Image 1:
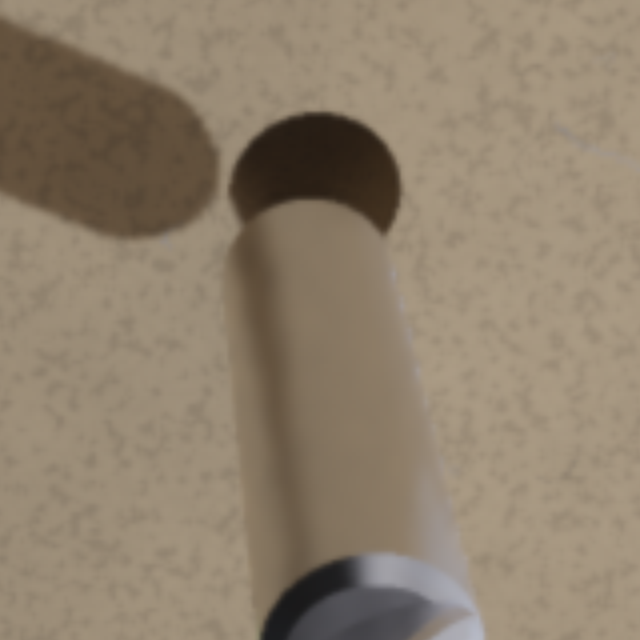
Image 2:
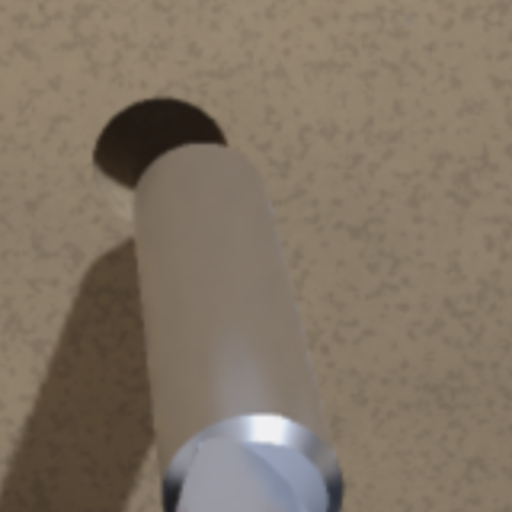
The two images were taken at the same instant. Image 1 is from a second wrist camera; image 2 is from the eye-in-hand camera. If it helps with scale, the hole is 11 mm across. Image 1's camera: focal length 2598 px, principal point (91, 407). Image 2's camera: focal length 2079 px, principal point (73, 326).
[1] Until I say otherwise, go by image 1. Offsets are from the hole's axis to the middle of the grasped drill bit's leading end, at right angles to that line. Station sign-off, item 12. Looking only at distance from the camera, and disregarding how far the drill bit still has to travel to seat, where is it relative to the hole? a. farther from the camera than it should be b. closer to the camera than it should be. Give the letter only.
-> a
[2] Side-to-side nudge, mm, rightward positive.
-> 1.6 mm
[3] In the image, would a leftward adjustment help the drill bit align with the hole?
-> No
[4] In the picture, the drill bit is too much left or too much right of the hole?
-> Too much left
